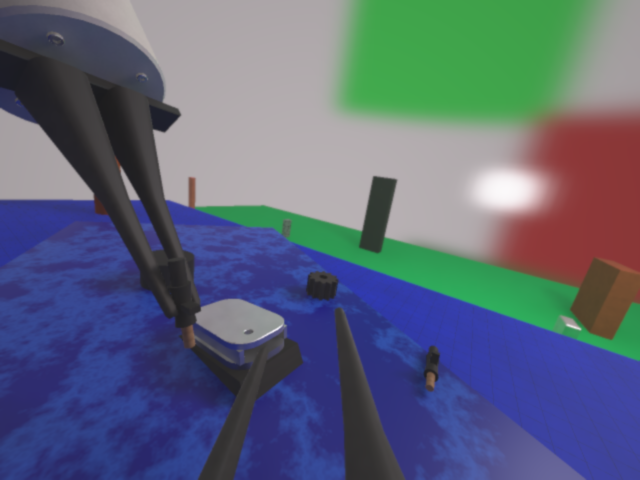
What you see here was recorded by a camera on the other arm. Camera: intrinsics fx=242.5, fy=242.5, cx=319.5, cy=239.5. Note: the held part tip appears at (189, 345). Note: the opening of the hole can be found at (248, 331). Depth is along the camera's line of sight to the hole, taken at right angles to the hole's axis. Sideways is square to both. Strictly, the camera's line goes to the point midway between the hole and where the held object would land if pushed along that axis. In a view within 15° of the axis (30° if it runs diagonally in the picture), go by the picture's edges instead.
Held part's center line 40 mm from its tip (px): (177, 270)
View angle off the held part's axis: 60 degrees
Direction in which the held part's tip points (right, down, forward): [0.04, 0.98, 0.19]
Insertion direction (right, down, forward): [-0.02, 0.99, 0.16]
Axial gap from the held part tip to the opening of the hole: 7 mm
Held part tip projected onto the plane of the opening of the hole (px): (190, 358)
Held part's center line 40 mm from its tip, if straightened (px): (184, 269)
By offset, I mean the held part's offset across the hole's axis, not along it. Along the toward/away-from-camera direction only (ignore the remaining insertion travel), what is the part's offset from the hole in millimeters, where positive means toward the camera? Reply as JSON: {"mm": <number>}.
{"mm": 16}
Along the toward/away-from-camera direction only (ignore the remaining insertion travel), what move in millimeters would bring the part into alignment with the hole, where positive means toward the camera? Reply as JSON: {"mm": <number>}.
{"mm": -16}
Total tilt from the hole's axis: 4 degrees
